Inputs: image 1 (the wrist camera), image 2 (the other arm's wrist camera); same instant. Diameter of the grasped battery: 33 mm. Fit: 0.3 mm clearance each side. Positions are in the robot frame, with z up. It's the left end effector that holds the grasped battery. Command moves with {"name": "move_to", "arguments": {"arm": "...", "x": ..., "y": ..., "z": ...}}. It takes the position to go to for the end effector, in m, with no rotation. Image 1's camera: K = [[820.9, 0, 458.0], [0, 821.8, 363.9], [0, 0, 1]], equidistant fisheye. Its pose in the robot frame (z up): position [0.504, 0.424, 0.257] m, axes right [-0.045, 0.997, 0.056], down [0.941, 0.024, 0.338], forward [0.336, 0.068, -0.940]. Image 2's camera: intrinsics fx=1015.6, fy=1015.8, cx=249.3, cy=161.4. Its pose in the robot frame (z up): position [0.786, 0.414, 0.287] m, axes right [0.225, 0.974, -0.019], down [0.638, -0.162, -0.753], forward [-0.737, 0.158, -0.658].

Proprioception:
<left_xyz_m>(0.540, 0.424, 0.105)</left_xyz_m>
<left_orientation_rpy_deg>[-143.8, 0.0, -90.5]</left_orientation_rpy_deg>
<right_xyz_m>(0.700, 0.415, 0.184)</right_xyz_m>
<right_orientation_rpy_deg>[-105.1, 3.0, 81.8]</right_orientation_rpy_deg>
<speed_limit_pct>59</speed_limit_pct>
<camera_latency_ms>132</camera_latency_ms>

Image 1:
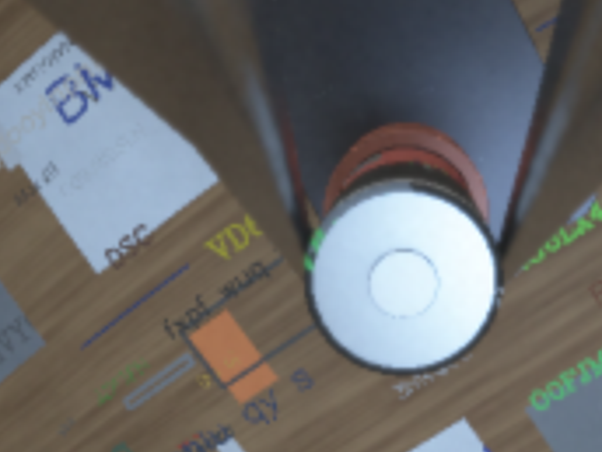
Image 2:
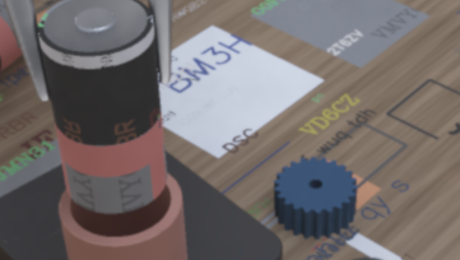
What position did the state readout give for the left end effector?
(0.540, 0.424, 0.105)

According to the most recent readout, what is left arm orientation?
[-143.8, 0.0, -90.5]
